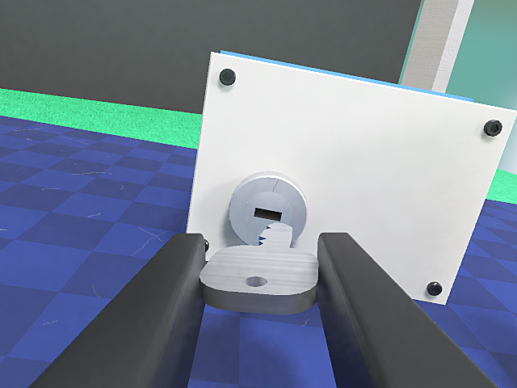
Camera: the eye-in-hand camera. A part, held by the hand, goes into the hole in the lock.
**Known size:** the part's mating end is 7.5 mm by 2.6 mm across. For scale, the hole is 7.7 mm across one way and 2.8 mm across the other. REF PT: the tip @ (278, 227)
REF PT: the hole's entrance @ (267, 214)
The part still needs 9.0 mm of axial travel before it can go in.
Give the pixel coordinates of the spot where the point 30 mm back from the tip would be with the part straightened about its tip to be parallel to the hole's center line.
(280, 287)
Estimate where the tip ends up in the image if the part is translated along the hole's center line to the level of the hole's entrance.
(278, 215)
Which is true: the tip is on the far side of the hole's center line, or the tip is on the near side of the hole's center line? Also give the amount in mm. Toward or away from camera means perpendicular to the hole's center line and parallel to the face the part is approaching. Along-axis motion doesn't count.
far side, 0.2 mm
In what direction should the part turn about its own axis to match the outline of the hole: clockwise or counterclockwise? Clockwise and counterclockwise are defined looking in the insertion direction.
clockwise
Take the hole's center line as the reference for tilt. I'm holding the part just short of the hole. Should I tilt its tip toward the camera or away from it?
Toward the camera.
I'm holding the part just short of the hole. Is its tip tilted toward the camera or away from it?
Away from the camera.
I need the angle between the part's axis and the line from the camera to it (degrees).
19°
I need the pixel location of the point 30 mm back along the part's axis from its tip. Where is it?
(260, 277)
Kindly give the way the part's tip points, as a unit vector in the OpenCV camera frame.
[0.16, -0.23, 0.96]
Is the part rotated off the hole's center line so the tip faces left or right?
right
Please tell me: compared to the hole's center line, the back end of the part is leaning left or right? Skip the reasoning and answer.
left
